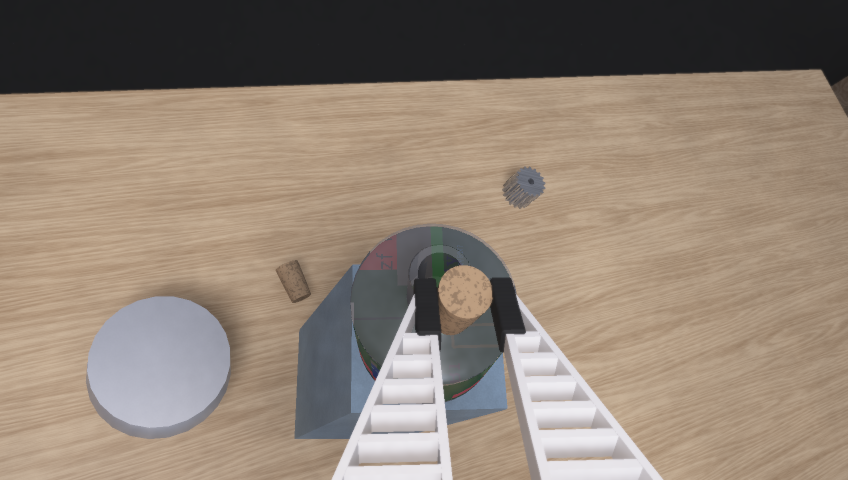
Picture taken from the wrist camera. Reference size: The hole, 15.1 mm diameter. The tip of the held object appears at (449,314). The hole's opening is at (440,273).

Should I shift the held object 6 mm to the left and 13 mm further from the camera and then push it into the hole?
No. Swing the held object's back end 6° to the left, pivoting on its leading end. Then make that move, and guide it straight in.
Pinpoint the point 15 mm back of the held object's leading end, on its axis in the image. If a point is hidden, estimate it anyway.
(459,301)
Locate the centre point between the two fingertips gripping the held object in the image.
(462,287)
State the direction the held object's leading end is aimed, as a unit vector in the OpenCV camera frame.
[-0.15, 0.38, 0.91]
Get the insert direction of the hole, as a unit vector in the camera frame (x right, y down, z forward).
[-0.05, 0.39, 0.92]
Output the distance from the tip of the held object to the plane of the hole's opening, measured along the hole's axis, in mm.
2
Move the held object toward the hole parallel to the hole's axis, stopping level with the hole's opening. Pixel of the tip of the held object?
(448,316)
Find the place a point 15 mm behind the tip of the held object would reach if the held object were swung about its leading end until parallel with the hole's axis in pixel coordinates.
(453,301)
